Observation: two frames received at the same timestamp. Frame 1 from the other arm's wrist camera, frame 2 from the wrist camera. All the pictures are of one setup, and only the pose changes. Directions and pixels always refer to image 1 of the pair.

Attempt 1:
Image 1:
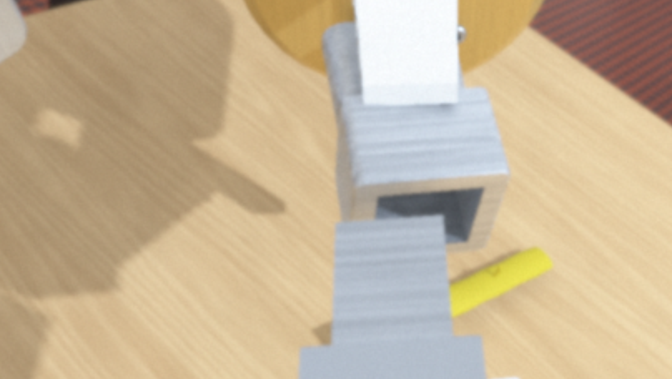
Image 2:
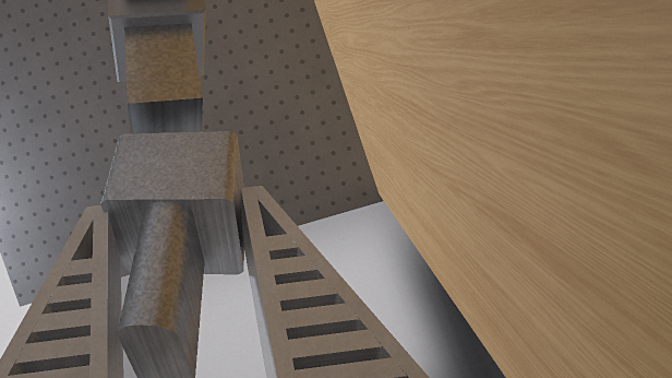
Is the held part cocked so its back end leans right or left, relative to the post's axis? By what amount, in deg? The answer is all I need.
Left, 7.3 degrees
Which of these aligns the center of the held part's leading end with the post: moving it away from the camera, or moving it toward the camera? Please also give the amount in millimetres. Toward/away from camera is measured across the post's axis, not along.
Toward, 3 mm
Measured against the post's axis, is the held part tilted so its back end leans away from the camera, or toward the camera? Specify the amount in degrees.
Toward, 11.5 degrees
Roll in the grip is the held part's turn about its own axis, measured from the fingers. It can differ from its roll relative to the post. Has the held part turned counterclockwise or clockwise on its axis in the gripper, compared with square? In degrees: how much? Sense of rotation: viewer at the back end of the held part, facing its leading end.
Counterclockwise, 4.1 degrees
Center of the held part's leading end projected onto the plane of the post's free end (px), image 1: (428, 264)

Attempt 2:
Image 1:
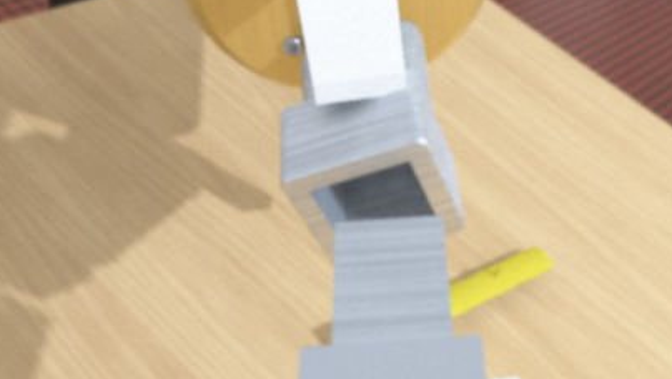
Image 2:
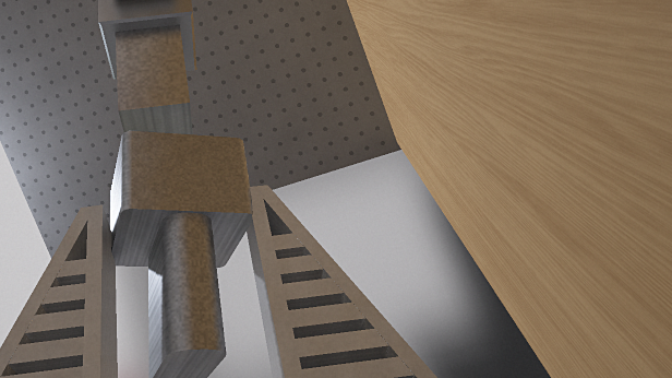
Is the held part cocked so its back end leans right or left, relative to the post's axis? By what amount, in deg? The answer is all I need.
Left, 3.5 degrees
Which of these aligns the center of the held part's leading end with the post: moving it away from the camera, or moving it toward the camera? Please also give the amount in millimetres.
Toward, 3 mm
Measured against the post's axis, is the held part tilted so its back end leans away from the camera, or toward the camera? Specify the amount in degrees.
Toward, 2.0 degrees
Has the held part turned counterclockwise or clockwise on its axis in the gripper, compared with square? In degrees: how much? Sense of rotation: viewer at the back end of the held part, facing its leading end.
Clockwise, 15.0 degrees
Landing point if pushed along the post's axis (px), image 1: (377, 266)
